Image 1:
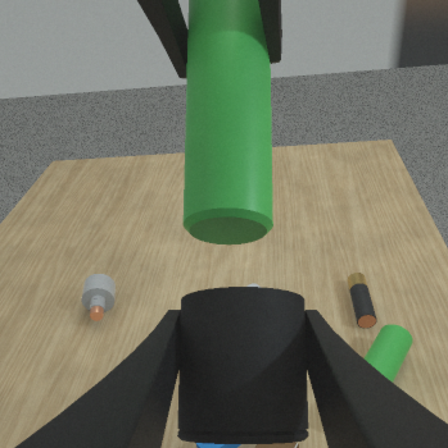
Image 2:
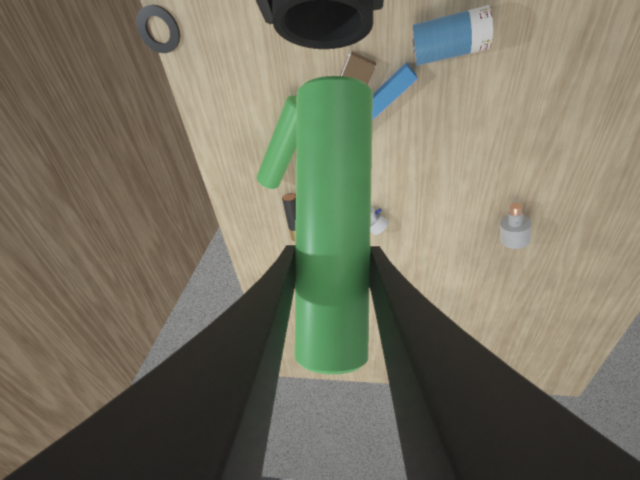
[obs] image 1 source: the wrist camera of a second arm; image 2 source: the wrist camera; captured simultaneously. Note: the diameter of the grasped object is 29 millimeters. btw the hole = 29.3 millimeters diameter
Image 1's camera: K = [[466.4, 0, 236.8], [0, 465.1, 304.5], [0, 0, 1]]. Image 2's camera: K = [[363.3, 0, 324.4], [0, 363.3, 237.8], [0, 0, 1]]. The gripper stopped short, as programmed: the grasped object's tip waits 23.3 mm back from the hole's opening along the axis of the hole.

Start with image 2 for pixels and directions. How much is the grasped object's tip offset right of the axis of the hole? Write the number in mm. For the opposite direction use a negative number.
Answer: 4.8
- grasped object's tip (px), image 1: (228, 232)
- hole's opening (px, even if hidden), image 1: (242, 301)
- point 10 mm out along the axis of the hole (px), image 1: (242, 270)
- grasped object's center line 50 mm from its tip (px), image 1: (228, 94)
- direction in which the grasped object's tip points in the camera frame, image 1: [0.00, 0.98, -0.21]
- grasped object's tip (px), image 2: (334, 88)
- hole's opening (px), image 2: (322, 25)
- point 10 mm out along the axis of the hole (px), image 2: (322, 52)
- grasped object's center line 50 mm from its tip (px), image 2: (333, 220)
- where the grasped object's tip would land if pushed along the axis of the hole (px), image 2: (335, 26)
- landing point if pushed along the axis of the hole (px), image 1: (227, 302)
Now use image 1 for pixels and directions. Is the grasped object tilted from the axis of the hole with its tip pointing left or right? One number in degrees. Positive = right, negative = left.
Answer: 0
